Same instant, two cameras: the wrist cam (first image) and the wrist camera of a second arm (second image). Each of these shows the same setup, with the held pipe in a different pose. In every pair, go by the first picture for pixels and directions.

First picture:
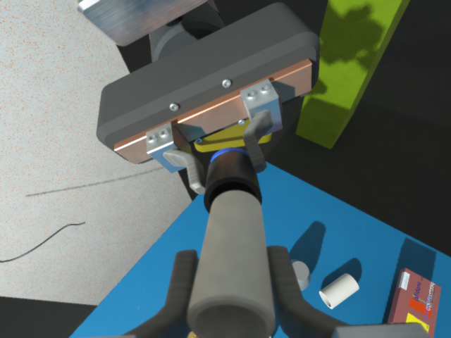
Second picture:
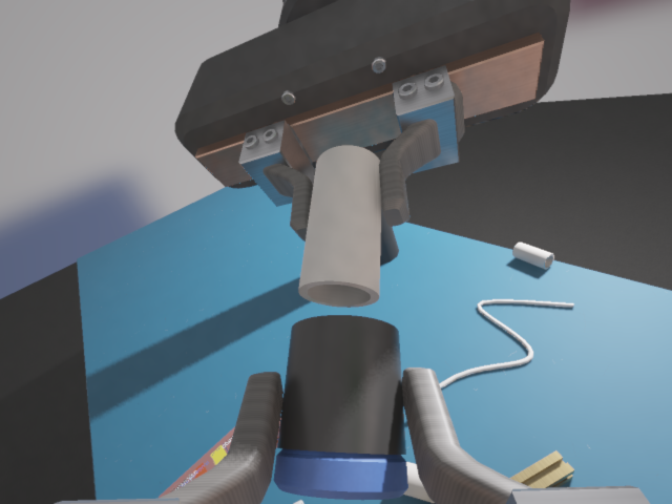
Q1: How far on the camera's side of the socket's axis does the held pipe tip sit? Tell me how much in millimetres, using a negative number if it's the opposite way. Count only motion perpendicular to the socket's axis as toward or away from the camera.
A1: 2.1
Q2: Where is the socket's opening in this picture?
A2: (232, 201)

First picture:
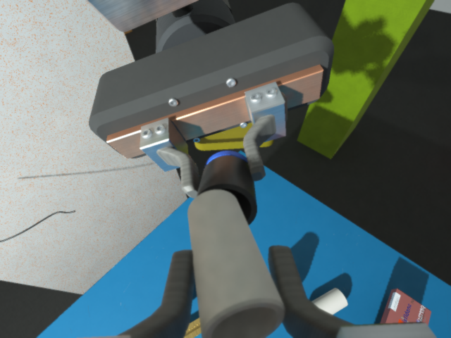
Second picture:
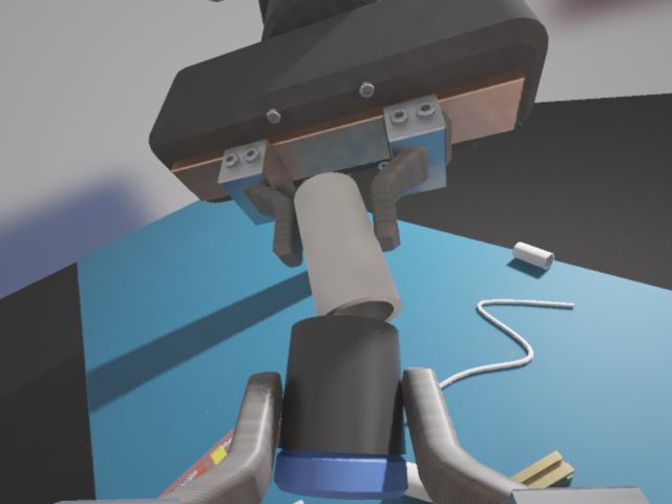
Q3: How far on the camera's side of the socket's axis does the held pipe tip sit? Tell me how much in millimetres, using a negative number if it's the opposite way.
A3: 1.4
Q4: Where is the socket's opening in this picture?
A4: (225, 209)

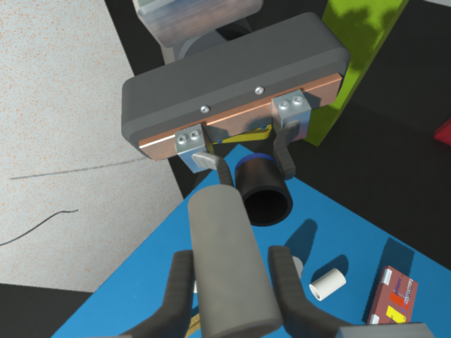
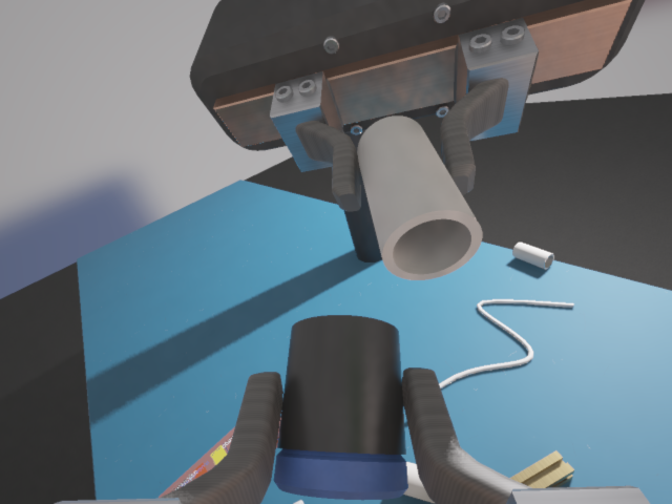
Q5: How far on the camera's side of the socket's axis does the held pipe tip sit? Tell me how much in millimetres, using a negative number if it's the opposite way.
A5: 18.5
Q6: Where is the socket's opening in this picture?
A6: (265, 207)

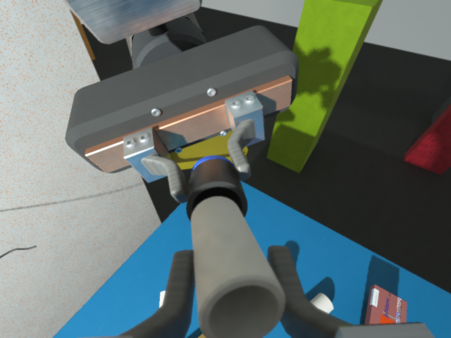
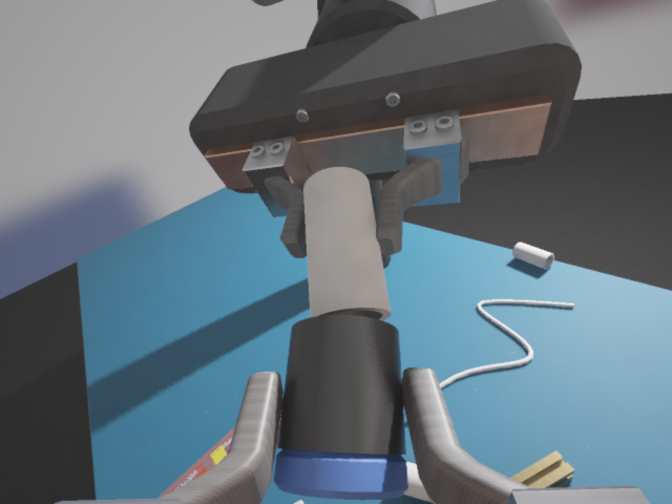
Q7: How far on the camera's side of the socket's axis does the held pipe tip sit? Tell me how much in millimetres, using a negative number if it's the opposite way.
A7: -2.5
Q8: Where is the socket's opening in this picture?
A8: (217, 208)

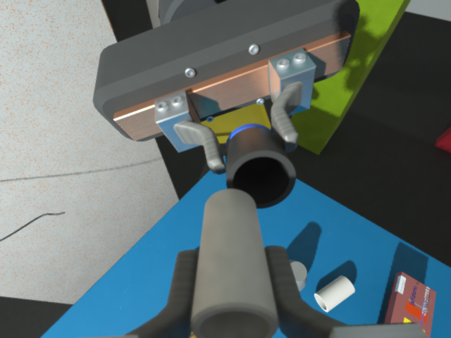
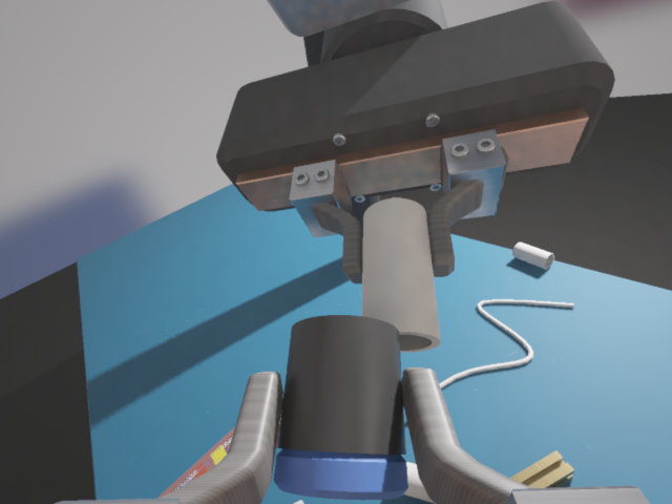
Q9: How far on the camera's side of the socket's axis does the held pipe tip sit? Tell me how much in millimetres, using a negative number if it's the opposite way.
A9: -11.7
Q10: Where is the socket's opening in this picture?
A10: (260, 181)

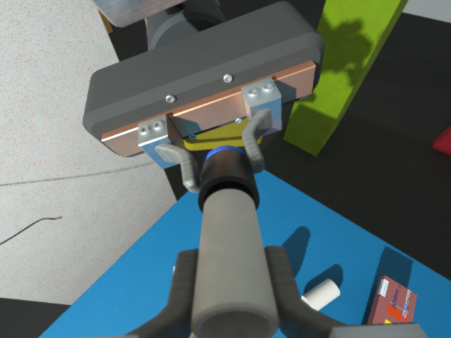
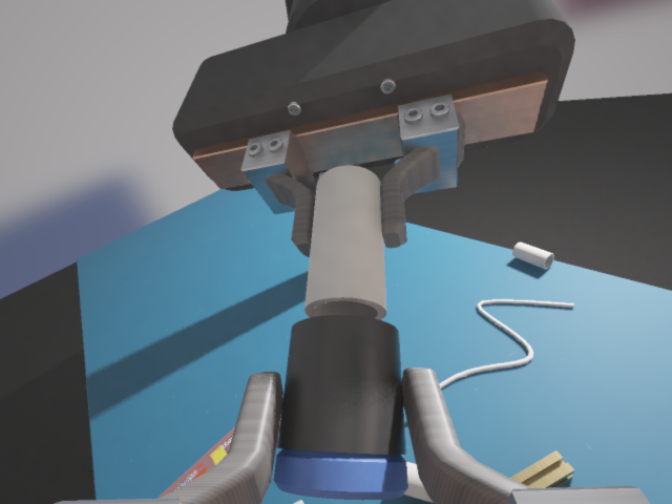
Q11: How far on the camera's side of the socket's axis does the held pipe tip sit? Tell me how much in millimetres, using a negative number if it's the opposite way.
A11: 0.0
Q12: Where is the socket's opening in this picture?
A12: (228, 202)
